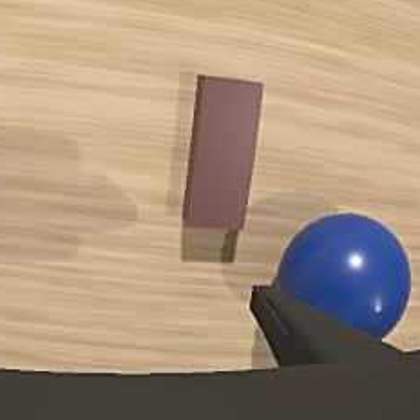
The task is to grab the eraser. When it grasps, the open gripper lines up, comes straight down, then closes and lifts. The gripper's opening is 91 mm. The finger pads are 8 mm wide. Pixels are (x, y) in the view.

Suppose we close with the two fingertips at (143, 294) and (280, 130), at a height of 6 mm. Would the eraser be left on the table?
Yes
